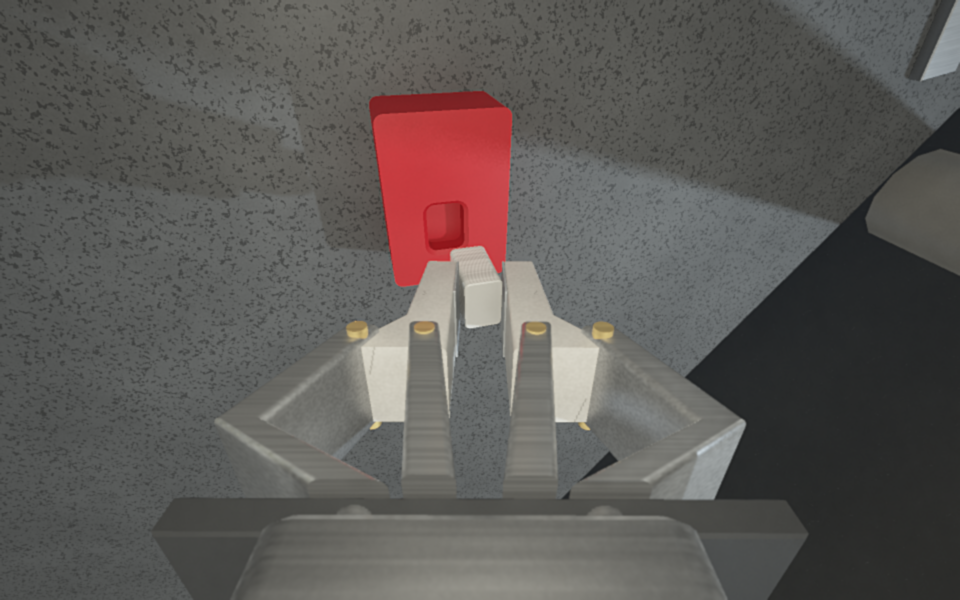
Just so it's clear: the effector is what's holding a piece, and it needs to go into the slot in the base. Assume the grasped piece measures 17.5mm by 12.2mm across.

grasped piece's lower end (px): (467, 268)
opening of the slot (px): (446, 229)
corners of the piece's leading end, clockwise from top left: (449, 249), (484, 244), (483, 286), (451, 290)
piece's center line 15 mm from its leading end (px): (478, 292)
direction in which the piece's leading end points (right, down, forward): [-0.26, -0.58, 0.77]
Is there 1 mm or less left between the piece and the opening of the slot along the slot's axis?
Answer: no
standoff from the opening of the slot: 34 mm
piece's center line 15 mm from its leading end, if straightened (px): (478, 292)
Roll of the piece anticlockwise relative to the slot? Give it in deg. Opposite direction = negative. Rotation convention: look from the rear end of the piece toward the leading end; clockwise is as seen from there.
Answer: 0
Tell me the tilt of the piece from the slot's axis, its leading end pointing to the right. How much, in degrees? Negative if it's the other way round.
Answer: 0
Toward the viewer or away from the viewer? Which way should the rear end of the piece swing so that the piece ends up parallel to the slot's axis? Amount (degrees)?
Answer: 0°
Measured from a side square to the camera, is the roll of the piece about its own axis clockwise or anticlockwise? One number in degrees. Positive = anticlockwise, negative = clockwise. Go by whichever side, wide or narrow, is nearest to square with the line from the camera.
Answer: -19
